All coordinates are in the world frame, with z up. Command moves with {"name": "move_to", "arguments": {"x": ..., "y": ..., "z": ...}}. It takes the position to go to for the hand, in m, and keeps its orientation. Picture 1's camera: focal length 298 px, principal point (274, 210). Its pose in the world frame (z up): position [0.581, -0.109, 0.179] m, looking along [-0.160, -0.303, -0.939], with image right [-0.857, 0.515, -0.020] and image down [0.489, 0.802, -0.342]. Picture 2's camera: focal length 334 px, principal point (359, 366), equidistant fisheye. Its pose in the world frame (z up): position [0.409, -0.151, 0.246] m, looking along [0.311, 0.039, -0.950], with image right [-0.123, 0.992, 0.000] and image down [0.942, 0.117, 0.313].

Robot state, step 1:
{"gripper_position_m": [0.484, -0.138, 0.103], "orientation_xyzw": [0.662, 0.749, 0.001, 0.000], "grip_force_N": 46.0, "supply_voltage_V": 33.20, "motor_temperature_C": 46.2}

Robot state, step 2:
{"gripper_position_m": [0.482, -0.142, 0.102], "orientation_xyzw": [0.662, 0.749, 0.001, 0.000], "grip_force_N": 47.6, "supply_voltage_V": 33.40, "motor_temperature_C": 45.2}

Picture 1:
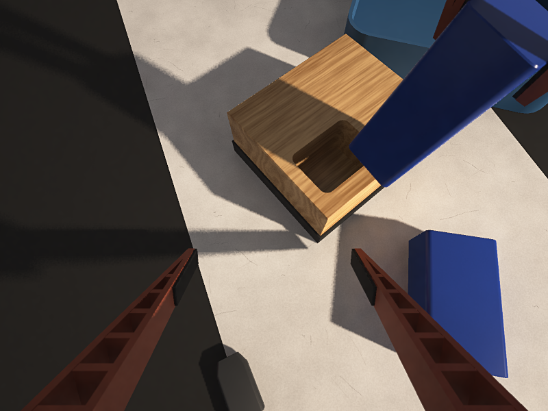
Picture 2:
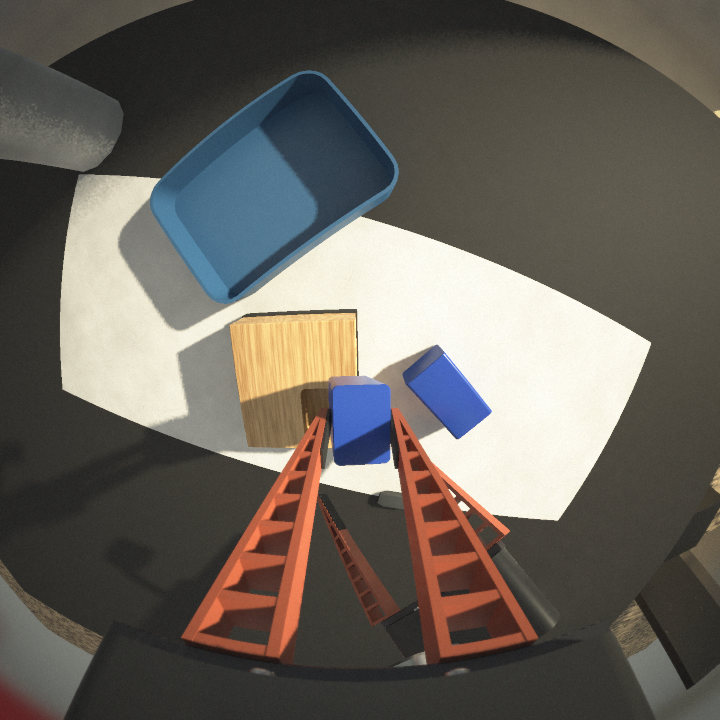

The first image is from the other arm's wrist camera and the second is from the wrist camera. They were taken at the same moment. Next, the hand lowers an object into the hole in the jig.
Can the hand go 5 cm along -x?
{"name": "move_to", "arguments": {"x": 0.432, "y": -0.142, "z": 0.102}}
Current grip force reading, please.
47.6 N
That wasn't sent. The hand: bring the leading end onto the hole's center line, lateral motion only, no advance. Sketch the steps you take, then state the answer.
Now at [0.482, -0.142, 0.102]
Move by [0.016, -0.017, 0.000]
x: 0.482 + 0.016 = 0.498
y: -0.142 - 0.017 = -0.159
z: 0.102 + 0.000 = 0.102
Final answer: {"name": "move_to", "arguments": {"x": 0.498, "y": -0.159, "z": 0.102}}
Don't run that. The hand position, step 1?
[0.484, -0.138, 0.103]
